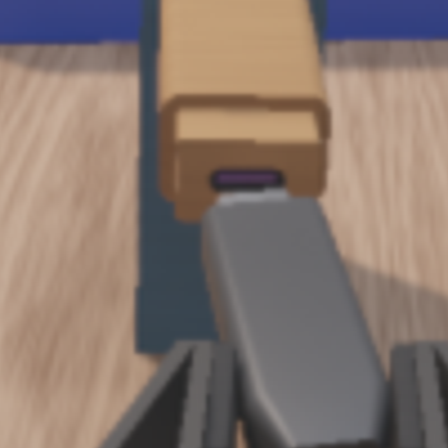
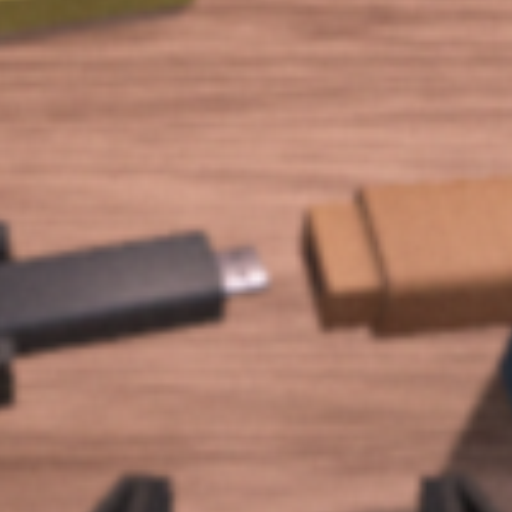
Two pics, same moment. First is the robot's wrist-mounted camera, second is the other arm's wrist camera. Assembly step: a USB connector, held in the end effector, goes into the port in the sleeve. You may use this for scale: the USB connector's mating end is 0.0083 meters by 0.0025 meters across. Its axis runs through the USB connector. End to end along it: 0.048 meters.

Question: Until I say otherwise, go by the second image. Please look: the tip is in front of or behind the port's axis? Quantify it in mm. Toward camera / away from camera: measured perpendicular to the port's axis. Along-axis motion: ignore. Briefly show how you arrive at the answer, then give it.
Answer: The second image: tip at (261, 267), port at (314, 268)
The first image: tip at (253, 201), port at (247, 181)
Let g be the gap along the axis, d the offset away from the second image's camera, and s the offset downward in the second image
s ≈ -0.8 mm
In the second image it looks 7.6 mm out along the axis: 0.97 g + 0.24 d = 7.6
In the first image it looks 0.4 mm across the axis (right is positive): -0.68 d + 0.73 s = 0.4
Solving: g = 8.2 mm, d = -1.4 mm
Final answer: in front, 1.4 mm
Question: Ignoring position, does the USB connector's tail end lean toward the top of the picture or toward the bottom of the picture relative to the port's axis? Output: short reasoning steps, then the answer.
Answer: Tip at (261, 267)
30 mm back along its center line: (55, 302)
If it were straight, that would be at (52, 286)
The difference has a component of 16.3 px toward the bottom of the picture
At about 7.15 px/mm, that's 16.3 / 7.15 = 2.3 mm
Its tail end leans asin(2.3 / 30) = 4° that way, so its tip points toward the top of the picture
Final answer: down
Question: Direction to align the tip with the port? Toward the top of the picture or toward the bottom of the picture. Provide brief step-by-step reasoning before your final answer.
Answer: Tip at (261, 267), port at (314, 268)
Gap along the axis ≈ 8.2 mm
Pushed straight in, it lands at (316, 262)
Its miss has a component of 5.8 px toward the top of the picture
Scale that way ≈ 6.87 px/mm
Offset = 5.8 / 6.87 = 0.8 mm
Final answer: down
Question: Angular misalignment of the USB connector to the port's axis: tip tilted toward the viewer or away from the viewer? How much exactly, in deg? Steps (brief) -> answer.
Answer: If it were straight, the USB connector would be seen about 78° from end-on
It's seen about 75° from end-on
Its tail end leans 78 - 75 = 3° toward the viewer, so its tip points away from the viewer
Final answer: away, 3 deg
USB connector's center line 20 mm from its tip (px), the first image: (281, 295)
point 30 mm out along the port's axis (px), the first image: (260, 320)
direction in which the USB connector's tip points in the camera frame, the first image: [-0.17, -0.41, 0.90]
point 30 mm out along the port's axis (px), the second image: (109, 287)
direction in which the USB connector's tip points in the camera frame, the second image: [0.95, -0.16, 0.28]
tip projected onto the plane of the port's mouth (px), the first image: (249, 167)
